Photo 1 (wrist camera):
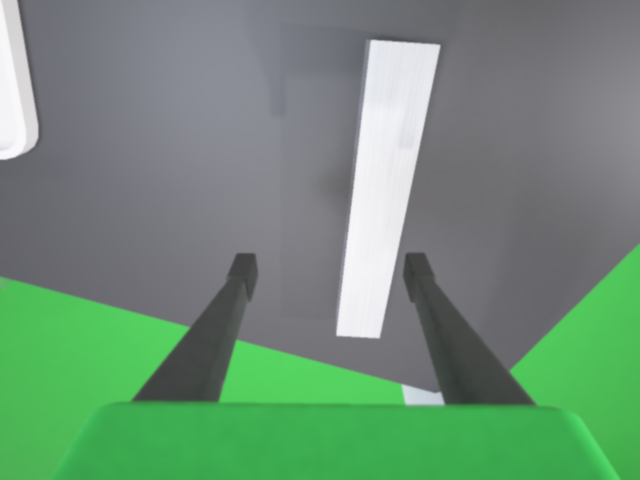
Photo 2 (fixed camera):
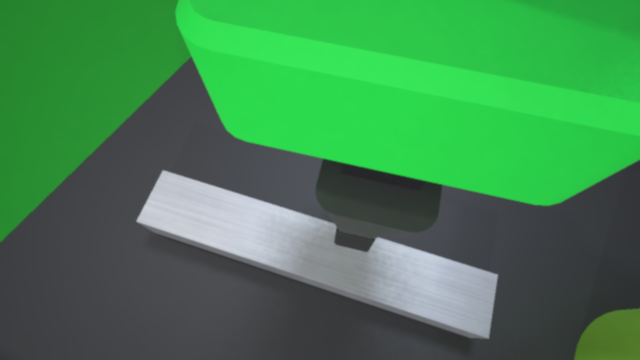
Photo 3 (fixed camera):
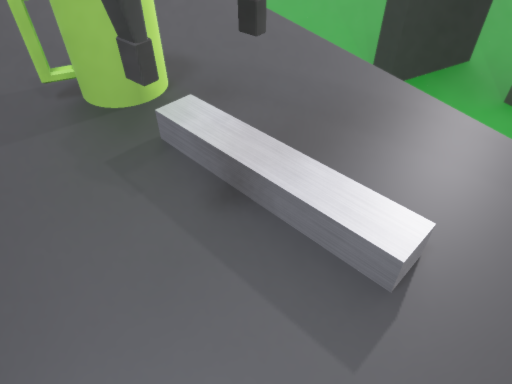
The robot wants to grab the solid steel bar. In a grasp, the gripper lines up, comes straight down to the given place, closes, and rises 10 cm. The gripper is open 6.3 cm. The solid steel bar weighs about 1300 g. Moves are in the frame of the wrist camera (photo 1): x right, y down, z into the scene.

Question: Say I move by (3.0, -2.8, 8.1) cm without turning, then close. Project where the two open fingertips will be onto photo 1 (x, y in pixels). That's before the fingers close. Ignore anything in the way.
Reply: (323, 214) and (418, 213)

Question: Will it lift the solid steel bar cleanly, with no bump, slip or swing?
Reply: Yes

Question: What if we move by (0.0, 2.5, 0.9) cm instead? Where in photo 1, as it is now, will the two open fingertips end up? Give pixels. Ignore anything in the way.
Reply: (260, 318) and (398, 319)

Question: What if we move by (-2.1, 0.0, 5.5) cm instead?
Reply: (238, 258) and (345, 258)

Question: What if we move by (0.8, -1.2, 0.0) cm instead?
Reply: (276, 237) and (422, 236)

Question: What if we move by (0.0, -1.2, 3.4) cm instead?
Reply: (268, 238) and (387, 237)

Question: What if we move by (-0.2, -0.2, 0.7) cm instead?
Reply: (256, 260) and (396, 260)

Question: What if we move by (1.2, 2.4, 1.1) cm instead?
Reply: (287, 314) and (424, 314)

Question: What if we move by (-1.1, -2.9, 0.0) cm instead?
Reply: (232, 197) and (378, 196)

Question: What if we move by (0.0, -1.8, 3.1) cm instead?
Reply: (268, 225) and (389, 225)
